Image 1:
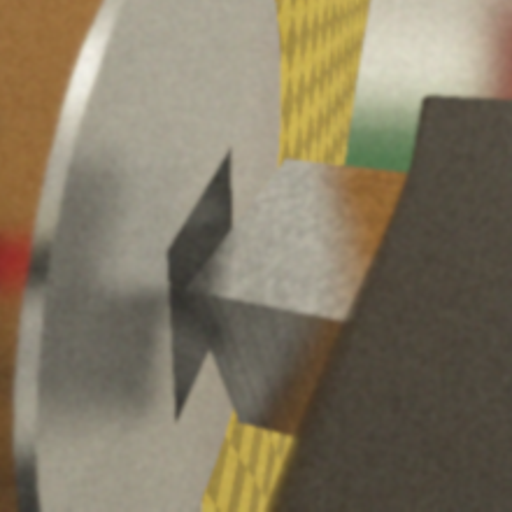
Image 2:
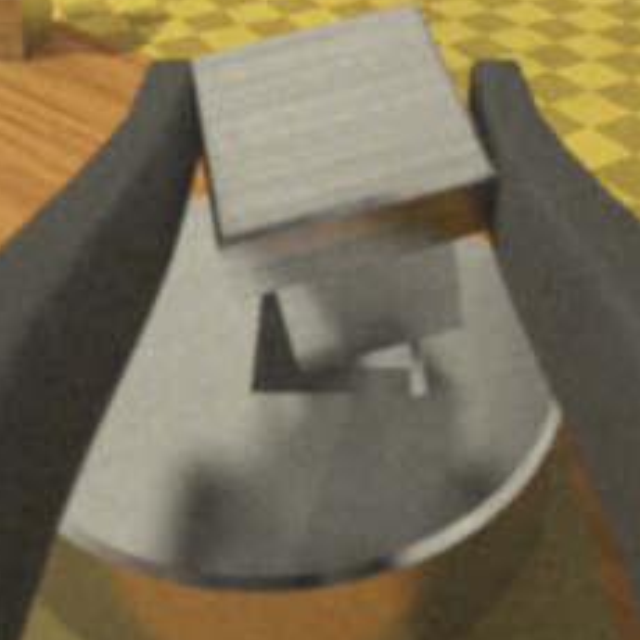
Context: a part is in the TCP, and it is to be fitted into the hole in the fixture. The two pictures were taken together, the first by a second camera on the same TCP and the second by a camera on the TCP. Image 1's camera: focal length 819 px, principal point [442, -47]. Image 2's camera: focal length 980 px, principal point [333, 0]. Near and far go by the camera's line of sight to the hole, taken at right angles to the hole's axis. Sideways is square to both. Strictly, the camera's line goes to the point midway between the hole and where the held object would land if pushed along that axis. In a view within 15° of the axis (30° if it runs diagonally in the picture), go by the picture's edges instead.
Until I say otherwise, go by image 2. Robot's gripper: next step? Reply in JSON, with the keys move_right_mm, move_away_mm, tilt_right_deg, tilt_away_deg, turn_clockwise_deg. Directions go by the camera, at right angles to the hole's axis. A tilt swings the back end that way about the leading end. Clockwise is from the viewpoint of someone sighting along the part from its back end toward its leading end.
{"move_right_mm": -3.7, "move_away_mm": -3.8, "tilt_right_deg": 7, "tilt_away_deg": 19, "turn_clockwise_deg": 12}
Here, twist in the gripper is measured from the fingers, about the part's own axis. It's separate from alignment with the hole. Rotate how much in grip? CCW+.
-13°
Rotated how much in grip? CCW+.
+13°
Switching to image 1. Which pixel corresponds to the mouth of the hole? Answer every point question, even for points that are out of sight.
[205, 275]
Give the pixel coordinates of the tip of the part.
[263, 285]
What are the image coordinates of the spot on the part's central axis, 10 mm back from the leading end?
[326, 296]
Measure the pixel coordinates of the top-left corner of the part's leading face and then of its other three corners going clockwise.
[285, 159], [323, 281], [238, 423], [185, 289]
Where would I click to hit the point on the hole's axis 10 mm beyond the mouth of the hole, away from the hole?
[279, 280]
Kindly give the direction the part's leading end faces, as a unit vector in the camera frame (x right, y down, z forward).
[-0.93, 0.00, 0.38]
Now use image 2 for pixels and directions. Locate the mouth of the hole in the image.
[337, 334]
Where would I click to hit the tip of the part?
[362, 281]
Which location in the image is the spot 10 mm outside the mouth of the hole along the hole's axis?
[337, 279]
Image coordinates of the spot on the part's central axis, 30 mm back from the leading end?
[335, 150]
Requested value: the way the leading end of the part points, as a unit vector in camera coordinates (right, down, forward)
[0.14, 0.76, 0.63]
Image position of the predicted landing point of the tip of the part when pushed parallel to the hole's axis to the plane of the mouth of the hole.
[361, 318]
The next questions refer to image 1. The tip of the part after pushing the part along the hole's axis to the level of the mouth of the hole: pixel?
[215, 281]
